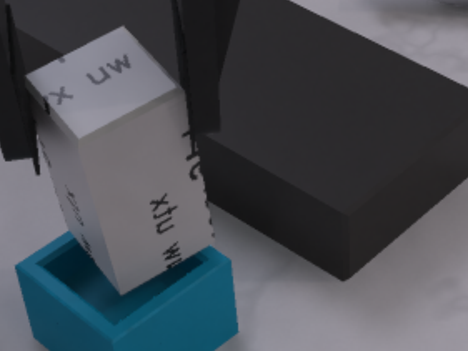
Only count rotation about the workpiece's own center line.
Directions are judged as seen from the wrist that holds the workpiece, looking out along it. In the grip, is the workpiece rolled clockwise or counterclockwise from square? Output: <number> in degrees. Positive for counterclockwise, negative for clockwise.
25
